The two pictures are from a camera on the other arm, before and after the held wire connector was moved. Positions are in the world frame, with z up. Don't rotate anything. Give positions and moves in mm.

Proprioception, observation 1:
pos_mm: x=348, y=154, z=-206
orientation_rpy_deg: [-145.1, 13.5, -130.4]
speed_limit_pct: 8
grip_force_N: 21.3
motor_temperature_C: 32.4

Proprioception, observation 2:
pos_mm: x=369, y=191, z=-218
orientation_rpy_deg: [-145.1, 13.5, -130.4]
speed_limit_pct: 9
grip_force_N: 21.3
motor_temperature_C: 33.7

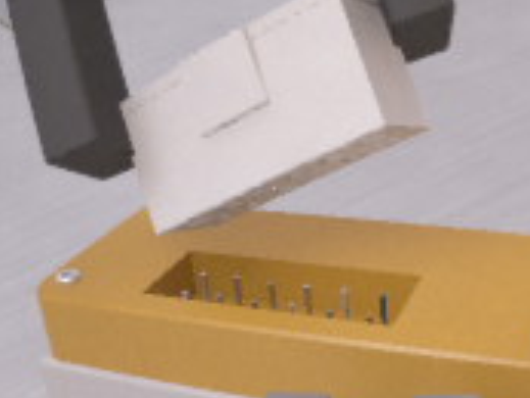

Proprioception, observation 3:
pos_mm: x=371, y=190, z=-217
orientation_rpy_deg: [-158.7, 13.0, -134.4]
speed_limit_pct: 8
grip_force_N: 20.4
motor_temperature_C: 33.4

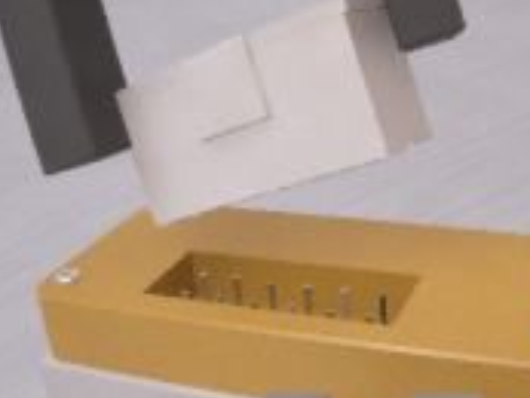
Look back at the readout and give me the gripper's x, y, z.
x=371, y=190, z=-217
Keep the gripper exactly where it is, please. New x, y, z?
x=371, y=190, z=-217
